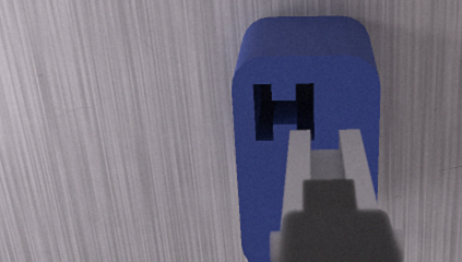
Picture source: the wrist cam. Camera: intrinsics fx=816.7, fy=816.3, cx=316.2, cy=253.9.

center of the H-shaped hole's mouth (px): (284, 112)
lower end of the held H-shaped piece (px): (325, 162)
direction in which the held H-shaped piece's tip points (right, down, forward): [-0.01, -0.38, 0.92]
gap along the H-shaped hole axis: 4.23 cm
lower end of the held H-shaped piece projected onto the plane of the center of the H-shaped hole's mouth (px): (322, 109)

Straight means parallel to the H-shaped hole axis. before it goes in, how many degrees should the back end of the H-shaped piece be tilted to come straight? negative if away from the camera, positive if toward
-8°

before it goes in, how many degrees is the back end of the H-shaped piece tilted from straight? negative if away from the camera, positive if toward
+8°

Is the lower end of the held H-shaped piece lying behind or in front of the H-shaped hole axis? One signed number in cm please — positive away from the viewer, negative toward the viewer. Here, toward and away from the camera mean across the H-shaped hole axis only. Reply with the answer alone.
-0.12

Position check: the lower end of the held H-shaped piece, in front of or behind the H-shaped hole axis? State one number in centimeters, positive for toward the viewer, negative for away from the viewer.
0.12

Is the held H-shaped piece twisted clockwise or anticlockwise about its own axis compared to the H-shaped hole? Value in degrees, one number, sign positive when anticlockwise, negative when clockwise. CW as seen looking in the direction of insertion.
0
